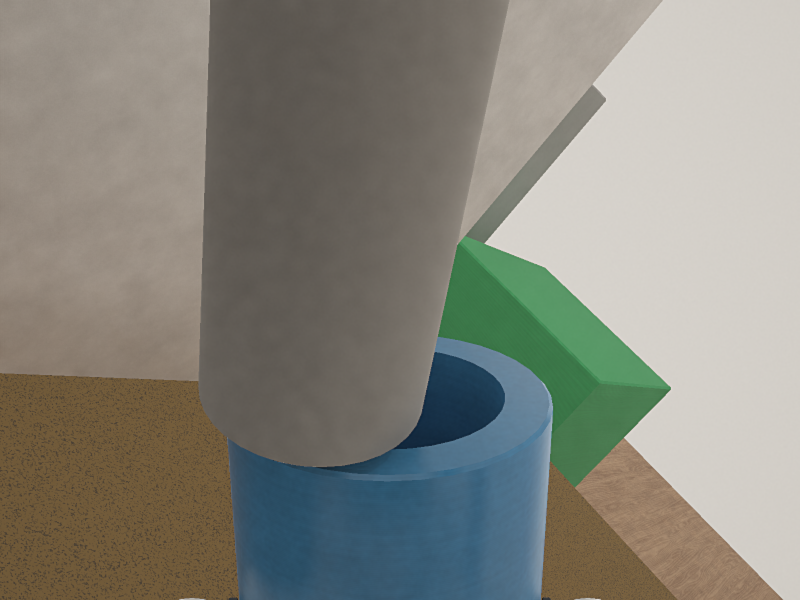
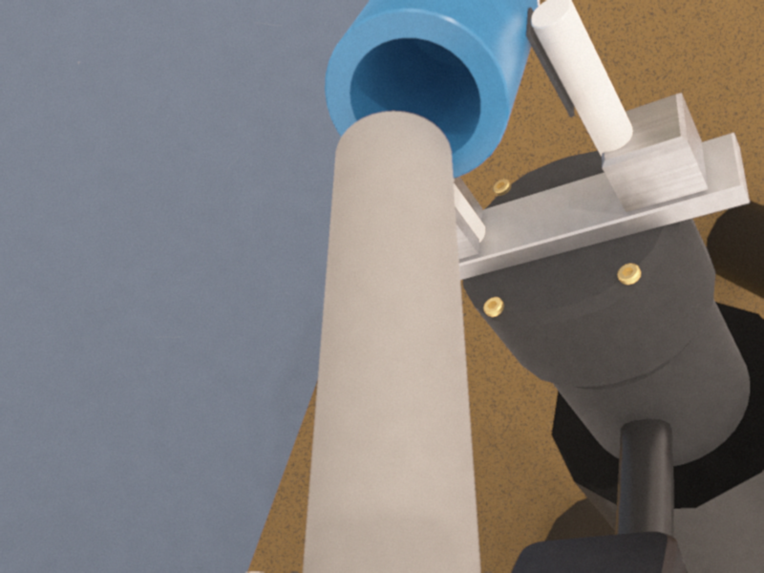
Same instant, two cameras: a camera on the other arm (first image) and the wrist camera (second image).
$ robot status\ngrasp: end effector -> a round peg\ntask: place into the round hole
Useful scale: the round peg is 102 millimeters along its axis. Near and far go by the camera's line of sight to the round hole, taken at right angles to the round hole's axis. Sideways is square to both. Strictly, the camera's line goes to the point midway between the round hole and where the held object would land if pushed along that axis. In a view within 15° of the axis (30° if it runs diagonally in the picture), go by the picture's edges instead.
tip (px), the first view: (311, 398)
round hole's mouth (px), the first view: (389, 392)
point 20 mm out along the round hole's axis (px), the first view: (388, 210)
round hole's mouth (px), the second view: (414, 102)
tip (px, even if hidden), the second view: (393, 154)
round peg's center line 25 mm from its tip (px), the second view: (393, 247)
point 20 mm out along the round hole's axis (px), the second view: (386, 157)
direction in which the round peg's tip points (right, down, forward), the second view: [0.01, -0.74, 0.68]
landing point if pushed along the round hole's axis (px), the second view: (397, 147)
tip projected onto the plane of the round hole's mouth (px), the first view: (312, 423)

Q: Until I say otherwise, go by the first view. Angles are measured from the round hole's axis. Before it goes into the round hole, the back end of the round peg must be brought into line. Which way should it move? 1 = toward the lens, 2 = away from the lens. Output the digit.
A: 2

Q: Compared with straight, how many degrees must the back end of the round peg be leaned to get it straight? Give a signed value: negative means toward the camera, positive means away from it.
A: +14°

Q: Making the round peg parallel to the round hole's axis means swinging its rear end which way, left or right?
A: left

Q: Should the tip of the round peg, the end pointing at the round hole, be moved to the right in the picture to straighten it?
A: Yes

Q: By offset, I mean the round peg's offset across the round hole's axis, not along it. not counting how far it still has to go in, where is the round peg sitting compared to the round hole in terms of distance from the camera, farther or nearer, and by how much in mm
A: nearer, 6.6 mm

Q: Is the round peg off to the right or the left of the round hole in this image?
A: The left

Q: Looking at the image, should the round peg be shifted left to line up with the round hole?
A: No

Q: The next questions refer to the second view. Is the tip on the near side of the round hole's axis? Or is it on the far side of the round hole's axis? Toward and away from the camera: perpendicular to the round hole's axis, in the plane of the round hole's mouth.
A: far side

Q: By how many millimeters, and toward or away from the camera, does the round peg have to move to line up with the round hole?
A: 10.4 mm toward the camera.
